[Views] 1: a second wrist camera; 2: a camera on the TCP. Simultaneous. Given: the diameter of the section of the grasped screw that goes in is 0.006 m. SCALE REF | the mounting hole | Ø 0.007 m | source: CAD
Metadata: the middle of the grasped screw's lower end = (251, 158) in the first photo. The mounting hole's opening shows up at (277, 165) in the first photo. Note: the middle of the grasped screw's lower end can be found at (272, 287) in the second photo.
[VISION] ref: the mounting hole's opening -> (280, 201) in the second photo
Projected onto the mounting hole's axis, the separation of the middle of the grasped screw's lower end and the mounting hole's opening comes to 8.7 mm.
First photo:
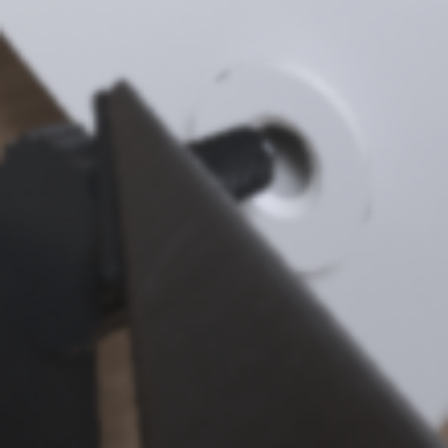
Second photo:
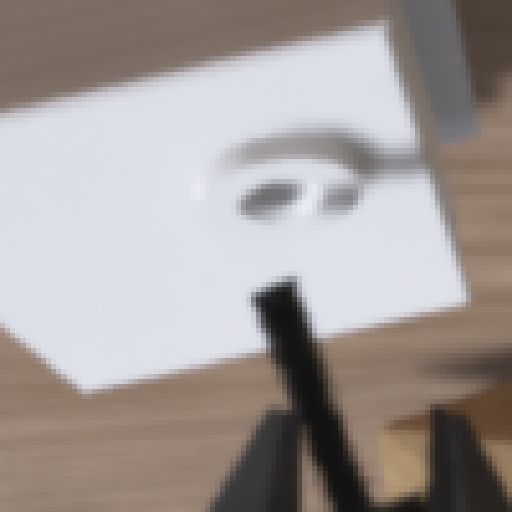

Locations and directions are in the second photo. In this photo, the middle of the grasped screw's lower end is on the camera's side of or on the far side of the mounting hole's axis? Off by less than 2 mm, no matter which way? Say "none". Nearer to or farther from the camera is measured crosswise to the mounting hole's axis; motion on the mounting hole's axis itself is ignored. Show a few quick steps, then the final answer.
The second photo: tip at (272, 287), mounting hole at (280, 201)
The first photo: tip at (251, 158), mounting hole at (277, 165)
Let g be the gap along the axis, d the offset away from the second photo's camera, and s the offset to the right in the second photo
s ≈ -1.8 mm
In the second photo it looks 9.0 mm out along the axis: 0.89 g + 0.46 d = 9.0
In the first photo it looks -2.2 mm across the axis (right is positive): -0.95 d - 0.3 s = -2.2
Solving: g = 8.6 mm, d = 2.9 mm
=> Far side
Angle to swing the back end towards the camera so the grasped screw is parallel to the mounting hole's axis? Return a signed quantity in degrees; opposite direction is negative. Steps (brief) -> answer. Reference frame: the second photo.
If it were straight, the grasped screw would be seen about 66° from end-on
It's seen about 82° from end-on
Its back end leans 82 - 66 = 16° away from the camera, so its tip points towards the camera
=> 16
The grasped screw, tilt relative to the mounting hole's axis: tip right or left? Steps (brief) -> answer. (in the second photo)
Tip at (272, 287)
20 mm back along its center line: (338, 471)
If it were straight, that would be at (292, 478)
The difference has a component of 46.8 px right
At about 9.96 px/mm, that's 46.8 / 9.96 = 4.7 mm
Its back end leans asin(4.7 / 20) = 14° that way, so its tip points left
=> Left
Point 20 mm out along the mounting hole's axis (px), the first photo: (227, 250)
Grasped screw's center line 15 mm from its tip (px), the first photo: (156, 195)
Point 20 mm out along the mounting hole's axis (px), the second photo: (300, 377)
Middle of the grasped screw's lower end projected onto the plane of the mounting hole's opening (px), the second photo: (265, 215)
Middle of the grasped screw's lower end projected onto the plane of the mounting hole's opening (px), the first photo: (271, 128)
